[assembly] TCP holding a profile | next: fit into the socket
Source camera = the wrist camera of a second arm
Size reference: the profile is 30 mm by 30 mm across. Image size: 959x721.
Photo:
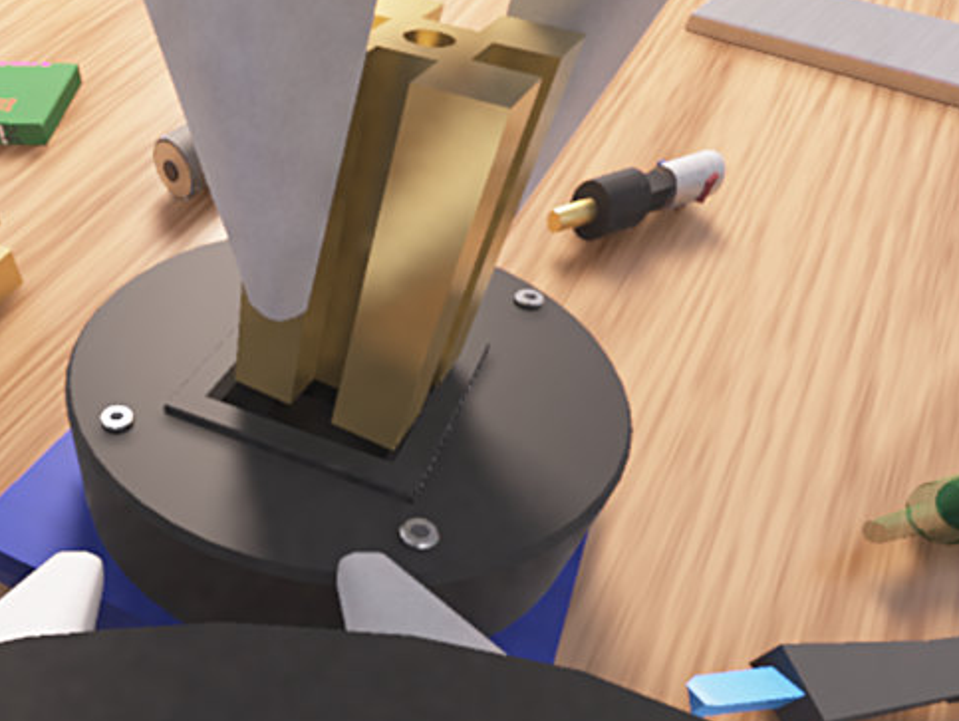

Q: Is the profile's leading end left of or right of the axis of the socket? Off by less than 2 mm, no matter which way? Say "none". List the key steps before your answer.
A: Tip at (350, 367), socket at (334, 372)
Gap along the axis ≈ 2.1 mm
Pushed straight in, it lands at (348, 377)
Its miss has a component of 14.9 px right
Scale that way ≈ 5.56 px/mm
Offset = 14.9 / 5.56 = 2.7 mm
Final answer: Right
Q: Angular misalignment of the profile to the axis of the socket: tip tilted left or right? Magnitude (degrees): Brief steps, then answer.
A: Tip at (350, 367)
30 mm back along its center line: (392, 193)
If it were straight, that would be at (382, 191)
The difference has a component of 9.6 px right
At about 7.12 px/mm, that's 9.6 / 7.12 = 1.3 mm
Its rear end leans asin(1.3 / 30) = 2° that way, so its tip points left
Final answer: Left, 2 degrees
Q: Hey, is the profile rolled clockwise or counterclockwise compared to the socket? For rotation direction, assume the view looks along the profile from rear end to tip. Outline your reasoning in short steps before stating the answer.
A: Across its tip, its midline runs from (277, 336) to (429, 399)
Matched to the socket, that would run from (275, 340) to (431, 396)
So it's rolled about 4° clockwise
Final answer: Clockwise
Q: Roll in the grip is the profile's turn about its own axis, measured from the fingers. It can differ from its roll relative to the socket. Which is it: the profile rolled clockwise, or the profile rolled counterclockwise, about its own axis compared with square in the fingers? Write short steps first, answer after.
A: Across its tip, its midline runs from (277, 336) to (429, 399)
Square in the fingers, that would run from (298, 324) to (409, 415)
So it's rolled about 22° counterclockwise
Final answer: Counterclockwise
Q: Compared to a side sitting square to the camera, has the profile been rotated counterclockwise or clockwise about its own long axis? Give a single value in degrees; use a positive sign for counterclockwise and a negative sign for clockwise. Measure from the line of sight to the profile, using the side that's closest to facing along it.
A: -18
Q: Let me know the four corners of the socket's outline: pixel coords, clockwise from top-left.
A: (292, 307), (443, 351), (386, 452), (218, 393)
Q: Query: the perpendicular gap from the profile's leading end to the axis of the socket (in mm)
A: 2.8 mm
